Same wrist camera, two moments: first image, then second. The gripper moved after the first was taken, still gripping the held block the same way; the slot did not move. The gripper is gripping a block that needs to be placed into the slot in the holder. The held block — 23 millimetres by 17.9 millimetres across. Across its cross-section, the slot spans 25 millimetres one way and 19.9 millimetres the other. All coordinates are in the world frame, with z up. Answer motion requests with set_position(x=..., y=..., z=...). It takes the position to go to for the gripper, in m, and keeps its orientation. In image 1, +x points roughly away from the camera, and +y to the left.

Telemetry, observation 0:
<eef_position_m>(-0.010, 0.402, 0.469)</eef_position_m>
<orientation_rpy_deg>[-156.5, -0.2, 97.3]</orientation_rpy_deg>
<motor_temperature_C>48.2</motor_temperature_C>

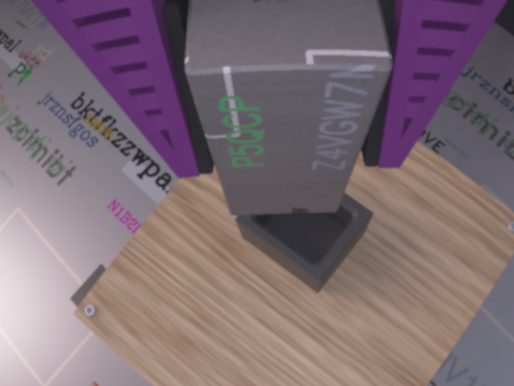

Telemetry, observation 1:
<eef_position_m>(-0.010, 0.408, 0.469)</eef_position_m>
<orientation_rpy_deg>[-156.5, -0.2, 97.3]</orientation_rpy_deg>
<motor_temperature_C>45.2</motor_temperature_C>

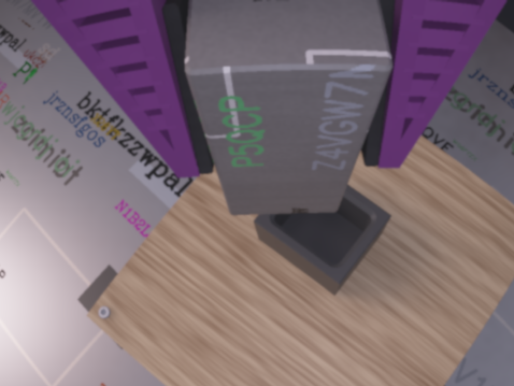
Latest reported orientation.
[-156.5, -0.2, 97.3]

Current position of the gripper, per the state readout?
(-0.010, 0.408, 0.469)

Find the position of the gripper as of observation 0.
(-0.010, 0.402, 0.469)

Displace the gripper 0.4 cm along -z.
set_position(x=-0.010, y=0.408, z=0.465)
